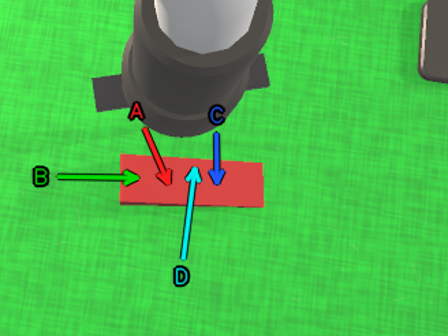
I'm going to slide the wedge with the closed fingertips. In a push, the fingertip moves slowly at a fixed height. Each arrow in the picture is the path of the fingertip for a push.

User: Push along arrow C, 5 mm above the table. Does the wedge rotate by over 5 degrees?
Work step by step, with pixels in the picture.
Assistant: The push goes from (216, 134) to (217, 182).
In the picture, it goes mostly down.
The center of mass is at (172, 182).
The push's line passes right of the center of mass.
Pushing down, right of the center of mass, turns it clockwise.
Answer: Yes
